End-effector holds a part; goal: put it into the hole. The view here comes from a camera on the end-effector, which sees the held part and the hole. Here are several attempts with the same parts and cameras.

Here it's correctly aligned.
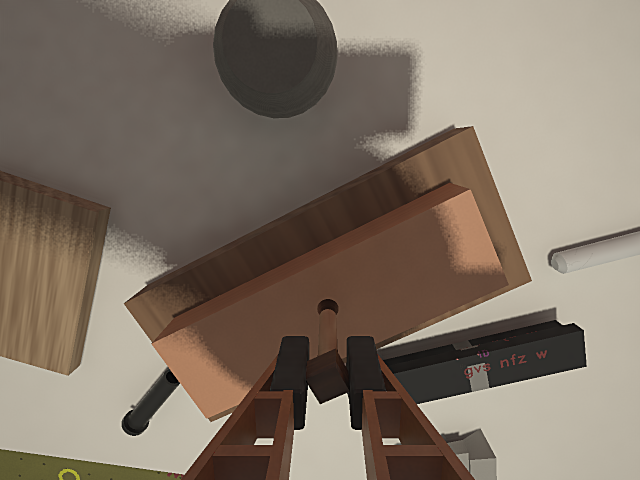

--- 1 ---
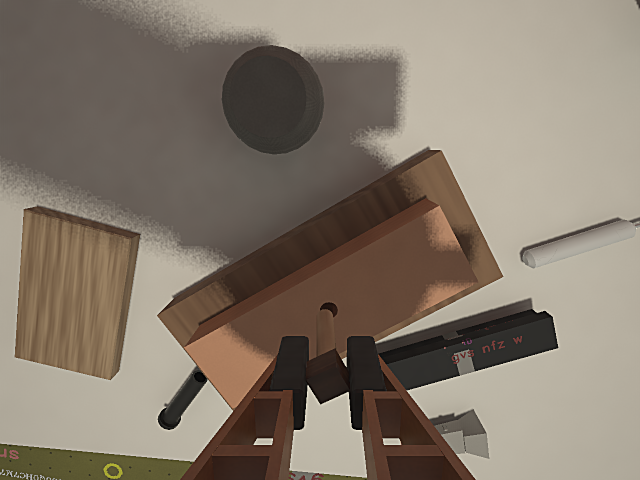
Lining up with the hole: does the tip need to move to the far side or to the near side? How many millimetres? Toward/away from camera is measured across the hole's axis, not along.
far side, 10.5 mm

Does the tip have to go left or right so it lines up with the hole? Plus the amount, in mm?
right, 1.4 mm

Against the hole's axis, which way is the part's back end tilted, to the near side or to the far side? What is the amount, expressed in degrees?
far side, 0.1°

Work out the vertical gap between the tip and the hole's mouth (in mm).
23.7 mm
